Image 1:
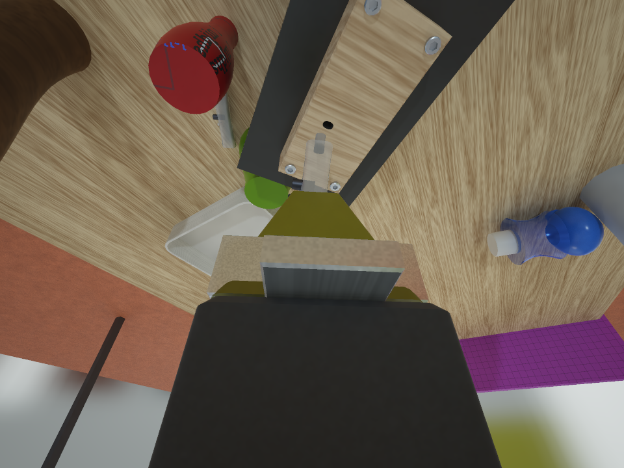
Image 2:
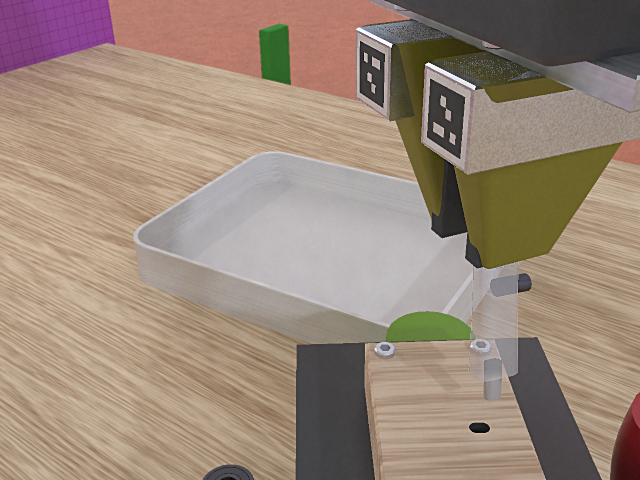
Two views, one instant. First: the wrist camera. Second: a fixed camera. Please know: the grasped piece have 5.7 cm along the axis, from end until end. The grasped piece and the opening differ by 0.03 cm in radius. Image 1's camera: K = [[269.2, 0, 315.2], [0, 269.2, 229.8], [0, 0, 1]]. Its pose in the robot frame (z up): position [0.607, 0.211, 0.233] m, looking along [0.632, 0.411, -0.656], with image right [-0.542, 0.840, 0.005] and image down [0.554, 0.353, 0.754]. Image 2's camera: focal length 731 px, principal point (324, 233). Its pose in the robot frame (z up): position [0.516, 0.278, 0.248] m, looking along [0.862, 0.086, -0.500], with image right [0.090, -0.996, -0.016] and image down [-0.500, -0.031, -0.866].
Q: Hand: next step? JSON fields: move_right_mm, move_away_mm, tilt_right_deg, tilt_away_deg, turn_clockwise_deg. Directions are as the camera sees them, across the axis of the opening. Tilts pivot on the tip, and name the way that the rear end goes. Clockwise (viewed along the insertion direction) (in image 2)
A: {"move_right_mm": -2.2, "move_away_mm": -3.0, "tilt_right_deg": 5, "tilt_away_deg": -14, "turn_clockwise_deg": 21}

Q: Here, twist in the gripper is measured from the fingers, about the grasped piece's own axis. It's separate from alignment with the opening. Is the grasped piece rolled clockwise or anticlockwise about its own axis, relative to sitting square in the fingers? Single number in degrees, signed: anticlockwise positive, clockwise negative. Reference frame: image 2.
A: -1
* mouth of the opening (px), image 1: (328, 125)
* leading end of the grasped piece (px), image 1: (320, 135)
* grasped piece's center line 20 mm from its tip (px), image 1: (316, 168)
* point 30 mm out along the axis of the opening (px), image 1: (330, 161)
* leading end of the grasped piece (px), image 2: (492, 397)
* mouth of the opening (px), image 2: (479, 427)
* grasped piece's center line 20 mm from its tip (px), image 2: (494, 324)
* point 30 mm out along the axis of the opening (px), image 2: (490, 336)
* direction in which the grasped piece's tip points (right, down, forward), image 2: [0.04, 0.96, 0.26]
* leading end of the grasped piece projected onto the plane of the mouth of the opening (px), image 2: (489, 421)
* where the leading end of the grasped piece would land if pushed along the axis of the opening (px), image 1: (320, 126)
